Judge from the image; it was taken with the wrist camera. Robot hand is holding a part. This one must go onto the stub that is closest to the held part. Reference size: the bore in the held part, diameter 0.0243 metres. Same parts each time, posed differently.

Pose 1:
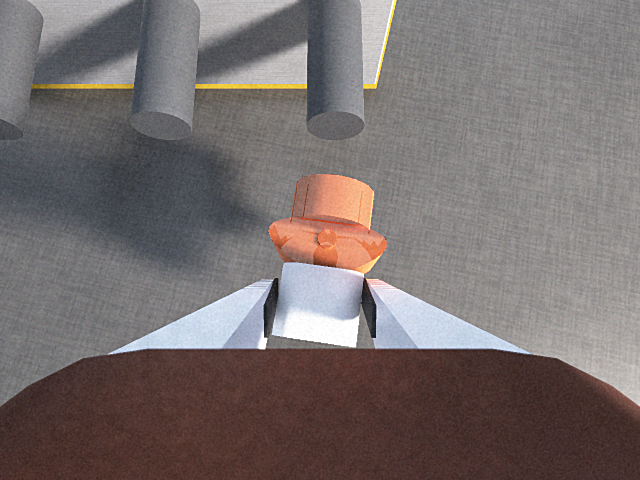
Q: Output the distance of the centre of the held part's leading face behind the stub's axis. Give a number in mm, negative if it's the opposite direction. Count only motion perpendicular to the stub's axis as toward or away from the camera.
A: 14.7
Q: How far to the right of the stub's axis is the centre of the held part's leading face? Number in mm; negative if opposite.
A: -0.5
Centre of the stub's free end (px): (335, 126)

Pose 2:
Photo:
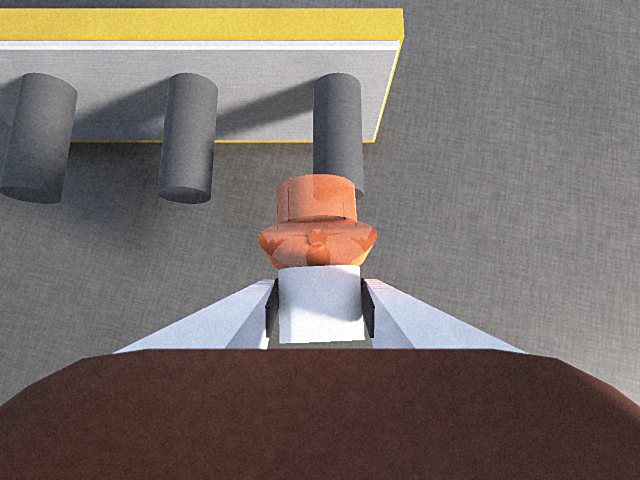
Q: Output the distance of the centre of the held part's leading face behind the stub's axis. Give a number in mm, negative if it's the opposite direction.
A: -12.7
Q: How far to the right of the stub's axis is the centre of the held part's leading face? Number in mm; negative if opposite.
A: -10.4
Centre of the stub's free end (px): (338, 195)

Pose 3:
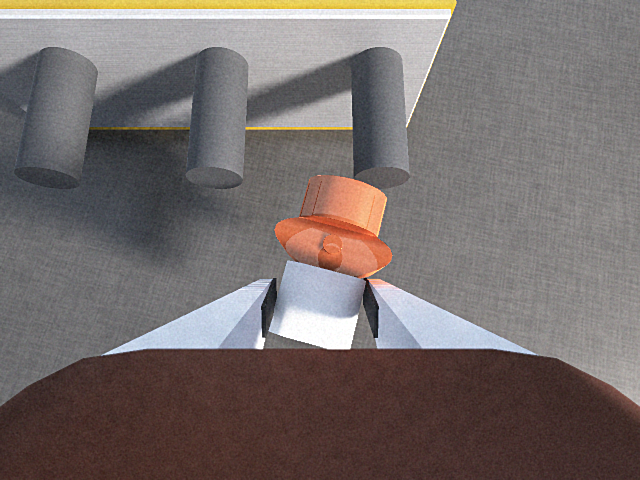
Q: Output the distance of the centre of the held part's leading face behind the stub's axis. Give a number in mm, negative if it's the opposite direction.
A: -2.1
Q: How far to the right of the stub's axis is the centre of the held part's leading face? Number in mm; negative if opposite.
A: -14.6
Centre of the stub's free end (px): (381, 178)

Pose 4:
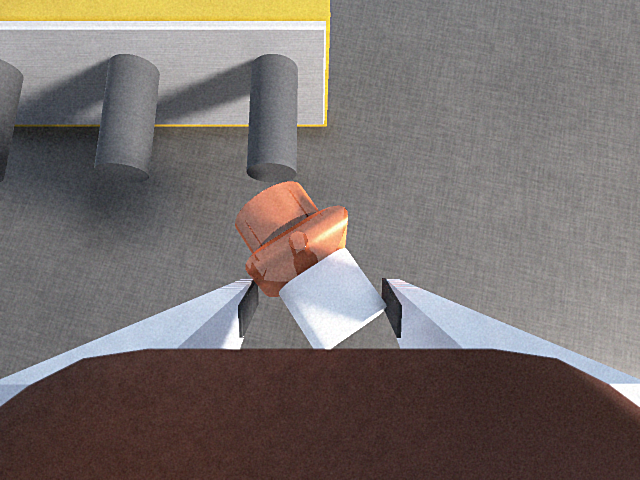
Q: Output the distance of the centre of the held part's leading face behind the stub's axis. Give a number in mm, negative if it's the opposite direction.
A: -11.2
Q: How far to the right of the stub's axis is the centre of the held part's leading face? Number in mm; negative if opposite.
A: -0.8
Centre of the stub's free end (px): (271, 173)

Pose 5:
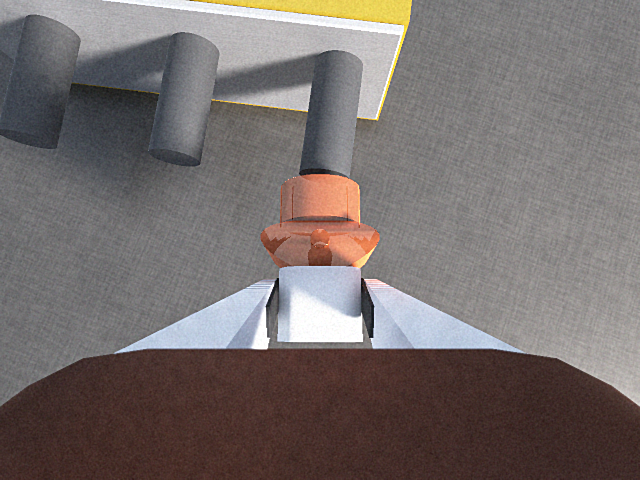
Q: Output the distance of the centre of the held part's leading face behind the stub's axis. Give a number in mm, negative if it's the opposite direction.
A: -13.6
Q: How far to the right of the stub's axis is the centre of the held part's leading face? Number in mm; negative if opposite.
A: -1.1
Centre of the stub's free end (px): (324, 176)

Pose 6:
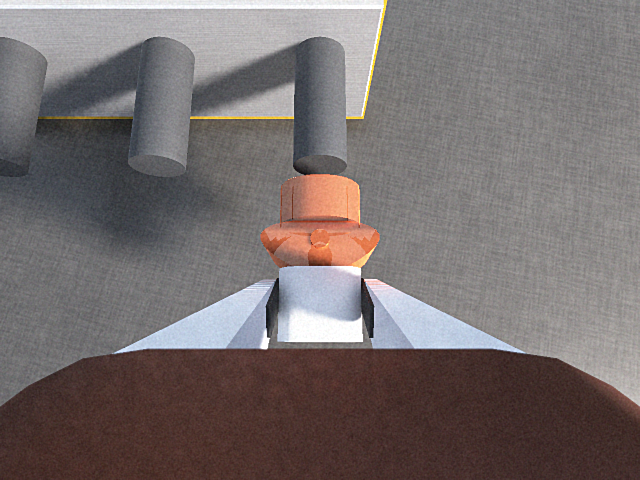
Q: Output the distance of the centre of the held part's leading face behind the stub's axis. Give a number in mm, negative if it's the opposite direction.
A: 0.0
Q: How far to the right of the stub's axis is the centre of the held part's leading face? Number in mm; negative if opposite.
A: 0.0
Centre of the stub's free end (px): (319, 166)

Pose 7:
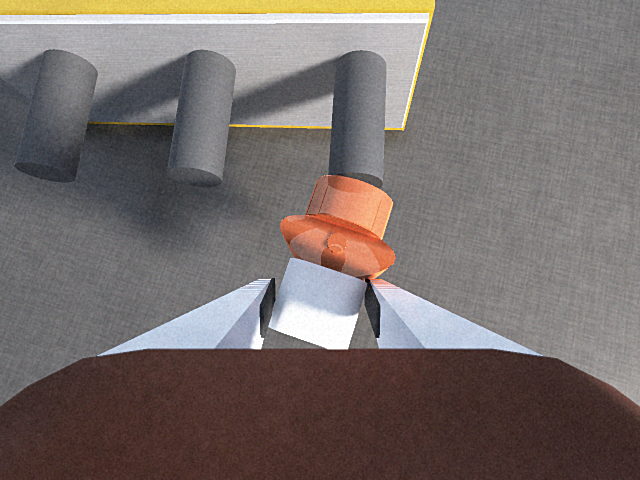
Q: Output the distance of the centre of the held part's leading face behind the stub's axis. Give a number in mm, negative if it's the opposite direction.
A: 0.0
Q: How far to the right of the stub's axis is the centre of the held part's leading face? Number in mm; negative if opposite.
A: 0.0
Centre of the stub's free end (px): (355, 183)

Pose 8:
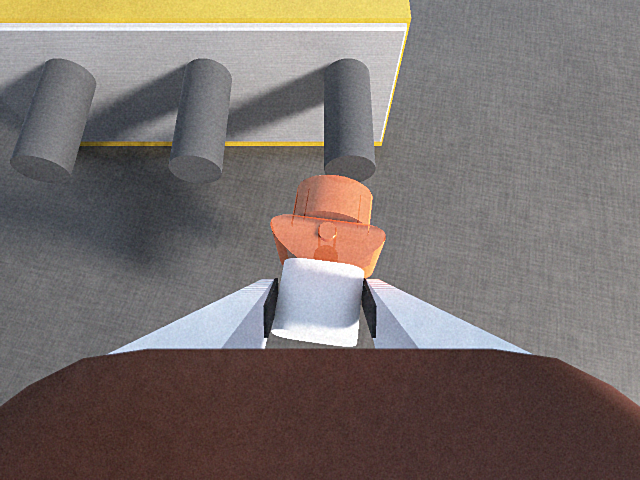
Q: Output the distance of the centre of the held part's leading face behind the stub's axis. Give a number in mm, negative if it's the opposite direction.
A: -0.5
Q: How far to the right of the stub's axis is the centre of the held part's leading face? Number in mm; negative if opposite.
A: -7.3
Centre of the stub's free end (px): (349, 170)
